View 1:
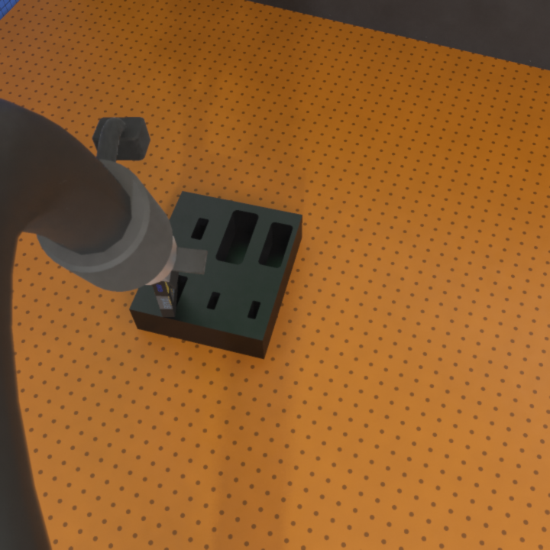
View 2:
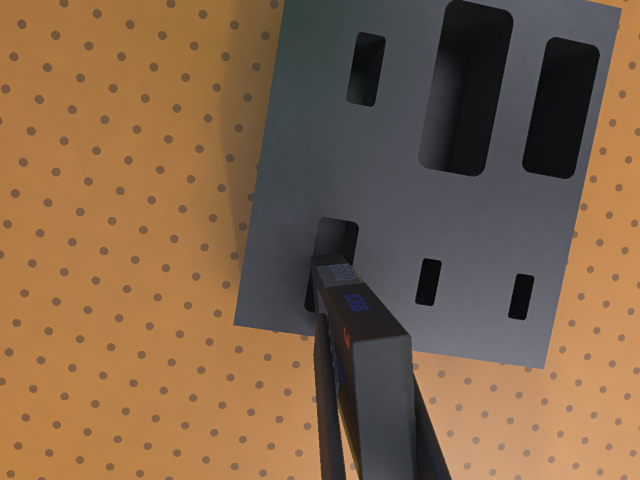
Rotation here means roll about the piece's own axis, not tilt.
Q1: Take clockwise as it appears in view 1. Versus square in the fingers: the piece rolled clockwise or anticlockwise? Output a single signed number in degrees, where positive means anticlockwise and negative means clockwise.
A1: +8
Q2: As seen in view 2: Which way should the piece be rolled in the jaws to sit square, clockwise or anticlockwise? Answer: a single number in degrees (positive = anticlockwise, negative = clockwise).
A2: -8
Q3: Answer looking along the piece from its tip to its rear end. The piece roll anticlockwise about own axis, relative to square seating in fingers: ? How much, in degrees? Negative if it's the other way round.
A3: -8
